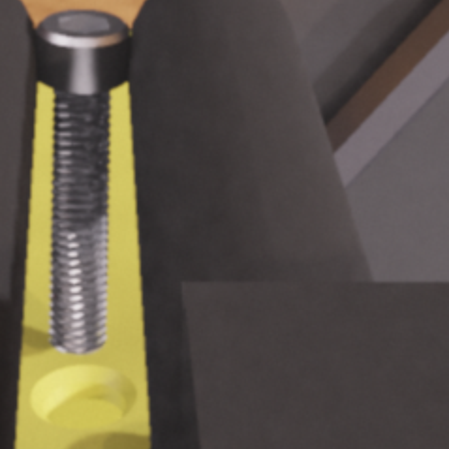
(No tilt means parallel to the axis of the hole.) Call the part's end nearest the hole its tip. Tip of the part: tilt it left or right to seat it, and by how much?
Right by 4°

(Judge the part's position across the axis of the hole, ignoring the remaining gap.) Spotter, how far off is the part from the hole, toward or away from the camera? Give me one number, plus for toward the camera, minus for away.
-4.2 mm

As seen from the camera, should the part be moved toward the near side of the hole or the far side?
near

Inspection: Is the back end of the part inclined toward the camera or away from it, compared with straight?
The back end is inclined 5° away from the camera.

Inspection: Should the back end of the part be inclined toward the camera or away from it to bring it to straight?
The back end should be inclined 5° toward the camera.
